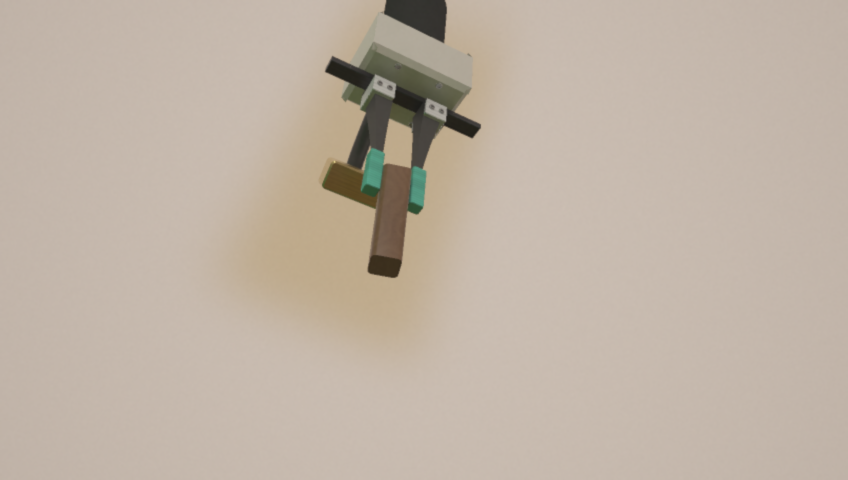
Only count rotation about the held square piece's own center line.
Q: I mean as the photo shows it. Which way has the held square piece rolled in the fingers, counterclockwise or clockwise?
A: Counterclockwise
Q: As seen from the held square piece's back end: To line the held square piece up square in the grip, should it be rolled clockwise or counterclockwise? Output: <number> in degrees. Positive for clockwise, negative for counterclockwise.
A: -16.0
